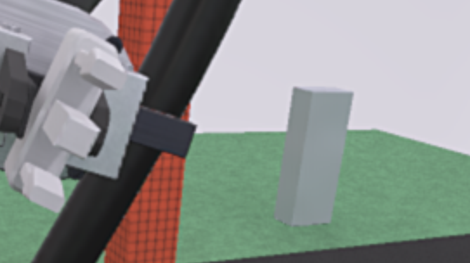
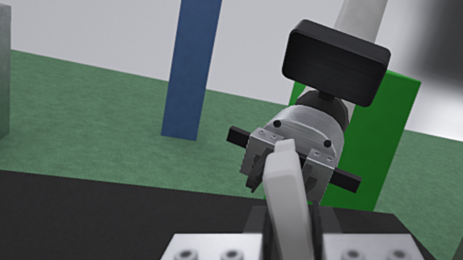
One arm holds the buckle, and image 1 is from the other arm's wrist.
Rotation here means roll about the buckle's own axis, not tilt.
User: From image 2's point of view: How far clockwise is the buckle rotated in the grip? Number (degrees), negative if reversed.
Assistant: -10
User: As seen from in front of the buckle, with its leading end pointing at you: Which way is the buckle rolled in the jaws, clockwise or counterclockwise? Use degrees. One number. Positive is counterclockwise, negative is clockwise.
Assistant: -10
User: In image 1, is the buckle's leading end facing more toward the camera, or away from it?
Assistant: toward
